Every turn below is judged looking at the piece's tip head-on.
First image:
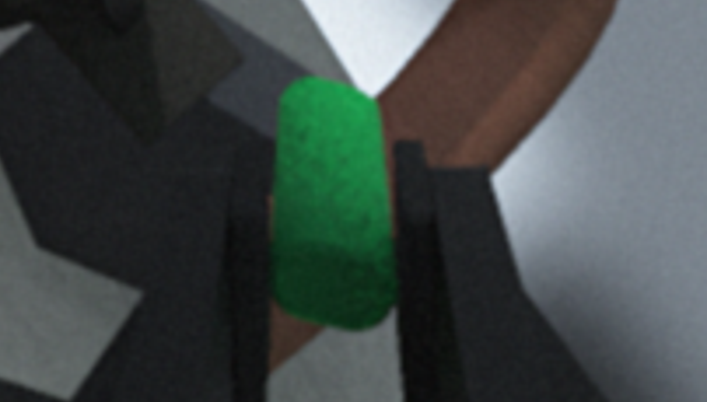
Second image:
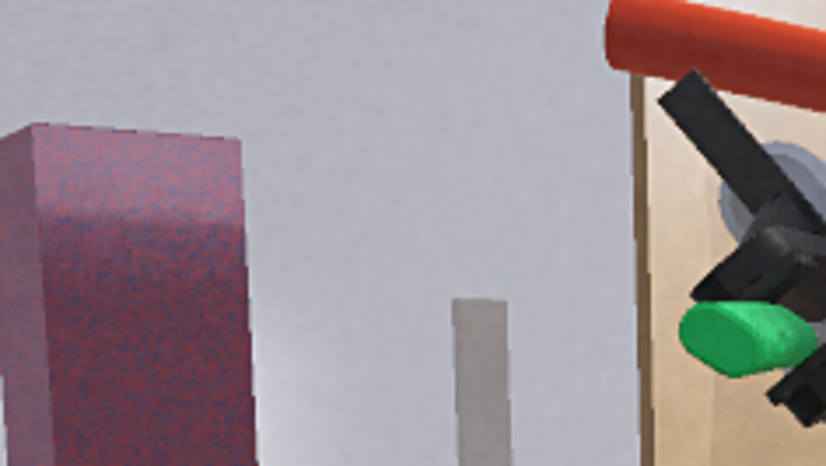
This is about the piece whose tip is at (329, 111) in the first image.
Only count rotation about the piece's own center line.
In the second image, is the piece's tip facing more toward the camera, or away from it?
Toward
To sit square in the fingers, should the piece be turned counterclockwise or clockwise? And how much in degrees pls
17° clockwise
